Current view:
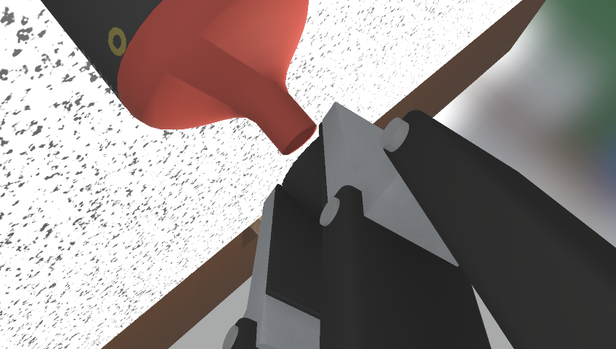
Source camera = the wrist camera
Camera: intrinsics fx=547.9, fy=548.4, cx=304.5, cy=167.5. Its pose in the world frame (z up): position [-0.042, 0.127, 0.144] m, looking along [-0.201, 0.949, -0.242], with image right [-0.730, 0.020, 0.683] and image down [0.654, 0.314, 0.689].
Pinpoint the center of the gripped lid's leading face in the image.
x=307, y=159

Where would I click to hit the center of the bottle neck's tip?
x=300, y=140

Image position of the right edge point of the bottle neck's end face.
x=317, y=126

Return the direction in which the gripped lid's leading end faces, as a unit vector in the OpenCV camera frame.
[-0.74, -0.65, 0.20]

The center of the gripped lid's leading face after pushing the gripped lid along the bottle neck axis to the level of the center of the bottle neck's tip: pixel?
x=295, y=144

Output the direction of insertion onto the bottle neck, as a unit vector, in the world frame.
[-0.06, -0.06, -1.00]

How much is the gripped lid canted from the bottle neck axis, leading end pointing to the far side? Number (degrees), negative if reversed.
0.2

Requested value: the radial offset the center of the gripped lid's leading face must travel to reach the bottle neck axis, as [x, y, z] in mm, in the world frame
[-1.5, 0.0, 0.1]

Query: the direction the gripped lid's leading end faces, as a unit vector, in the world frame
[0.08, -0.03, -1.00]

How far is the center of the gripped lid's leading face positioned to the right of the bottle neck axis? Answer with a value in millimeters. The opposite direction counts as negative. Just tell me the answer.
-1.5

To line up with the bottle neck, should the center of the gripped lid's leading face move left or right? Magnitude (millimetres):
Right, 1.5 mm

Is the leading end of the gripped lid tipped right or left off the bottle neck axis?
Left

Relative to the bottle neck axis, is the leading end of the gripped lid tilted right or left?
Left

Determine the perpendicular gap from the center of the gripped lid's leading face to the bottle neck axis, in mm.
1.5 mm
